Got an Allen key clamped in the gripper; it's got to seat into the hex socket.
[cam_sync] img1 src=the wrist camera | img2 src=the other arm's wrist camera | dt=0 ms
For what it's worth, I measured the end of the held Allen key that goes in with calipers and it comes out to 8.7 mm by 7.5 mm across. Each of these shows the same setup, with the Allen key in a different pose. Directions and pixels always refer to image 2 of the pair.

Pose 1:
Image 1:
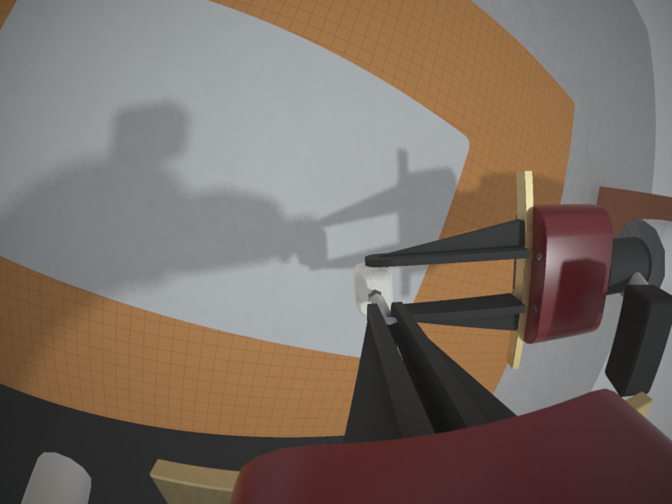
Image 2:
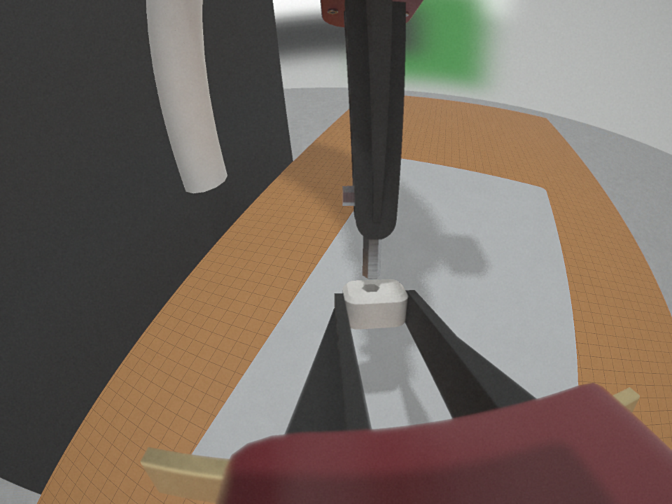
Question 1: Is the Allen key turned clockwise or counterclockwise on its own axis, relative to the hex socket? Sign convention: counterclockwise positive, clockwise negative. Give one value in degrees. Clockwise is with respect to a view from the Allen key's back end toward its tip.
0.0

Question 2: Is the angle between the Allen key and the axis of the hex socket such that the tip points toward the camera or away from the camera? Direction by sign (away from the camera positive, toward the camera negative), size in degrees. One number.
-0.2

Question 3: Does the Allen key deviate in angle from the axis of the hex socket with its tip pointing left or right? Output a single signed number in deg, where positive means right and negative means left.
-0.1

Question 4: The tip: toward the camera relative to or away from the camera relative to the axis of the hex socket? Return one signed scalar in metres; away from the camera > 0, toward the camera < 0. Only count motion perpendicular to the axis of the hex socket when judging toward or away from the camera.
-0.0001

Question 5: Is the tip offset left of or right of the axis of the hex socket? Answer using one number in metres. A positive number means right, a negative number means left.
0.0000

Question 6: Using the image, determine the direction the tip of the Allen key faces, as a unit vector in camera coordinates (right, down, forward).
[0.01, 0.93, 0.36]

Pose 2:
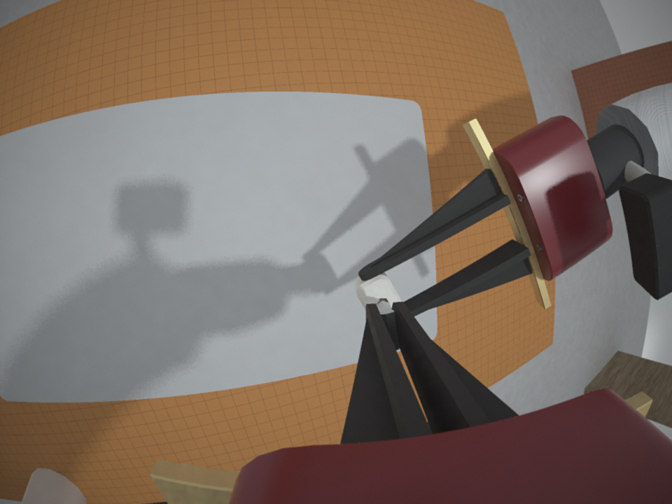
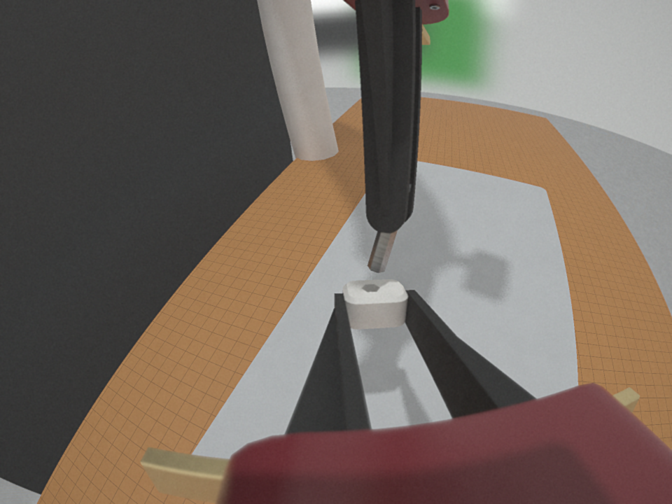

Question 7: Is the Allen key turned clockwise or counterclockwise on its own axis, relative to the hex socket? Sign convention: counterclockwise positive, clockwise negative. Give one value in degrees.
-20.8

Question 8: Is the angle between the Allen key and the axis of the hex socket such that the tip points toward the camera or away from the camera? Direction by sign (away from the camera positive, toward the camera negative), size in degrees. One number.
-2.7

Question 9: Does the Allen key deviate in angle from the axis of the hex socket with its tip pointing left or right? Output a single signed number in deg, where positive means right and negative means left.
-14.1

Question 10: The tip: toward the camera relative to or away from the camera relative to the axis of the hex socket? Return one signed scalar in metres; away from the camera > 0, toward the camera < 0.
0.0003

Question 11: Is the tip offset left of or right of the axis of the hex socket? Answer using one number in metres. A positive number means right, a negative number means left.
0.0019

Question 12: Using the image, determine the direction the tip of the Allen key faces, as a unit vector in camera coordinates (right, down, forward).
[-0.23, 0.91, 0.34]
